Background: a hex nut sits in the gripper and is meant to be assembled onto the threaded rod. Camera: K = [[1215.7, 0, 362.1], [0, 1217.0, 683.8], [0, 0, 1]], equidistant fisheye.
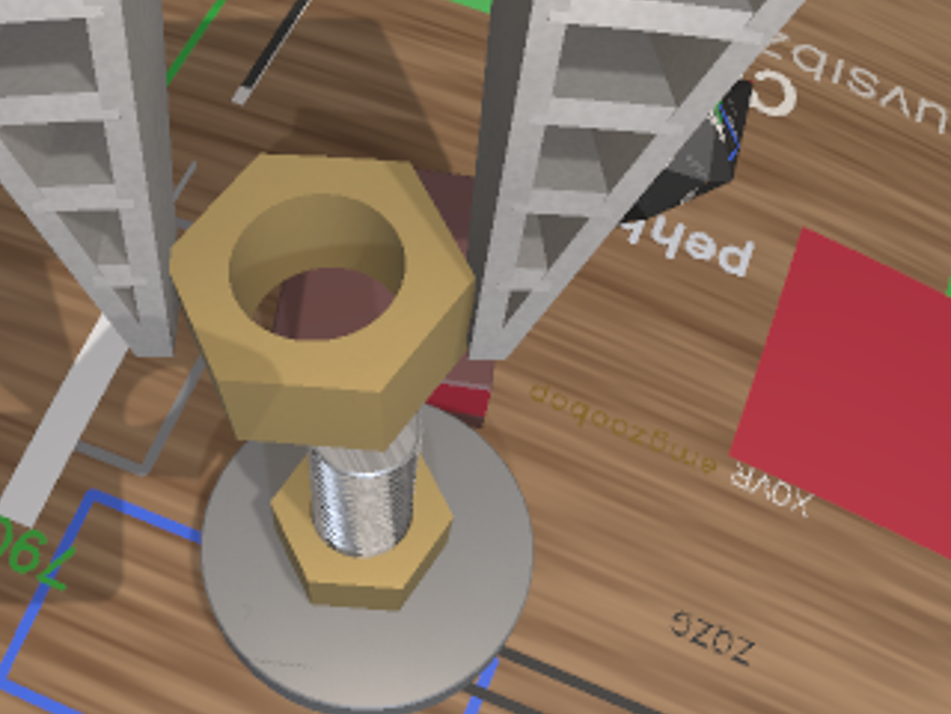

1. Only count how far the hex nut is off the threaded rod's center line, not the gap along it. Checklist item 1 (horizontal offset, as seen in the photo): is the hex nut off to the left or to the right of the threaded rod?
Left

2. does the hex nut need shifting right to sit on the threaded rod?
yes

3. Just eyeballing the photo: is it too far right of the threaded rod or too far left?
It's too far left.

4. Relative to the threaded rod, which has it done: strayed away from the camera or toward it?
toward

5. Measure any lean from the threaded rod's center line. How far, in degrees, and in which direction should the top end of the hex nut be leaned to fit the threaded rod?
3° to the right
